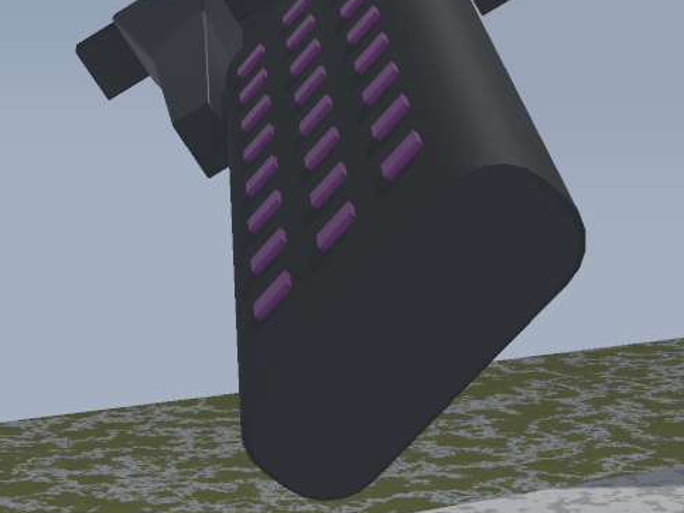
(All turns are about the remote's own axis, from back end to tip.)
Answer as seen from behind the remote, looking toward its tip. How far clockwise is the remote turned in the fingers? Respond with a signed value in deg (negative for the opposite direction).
18
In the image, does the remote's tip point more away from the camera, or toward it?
toward
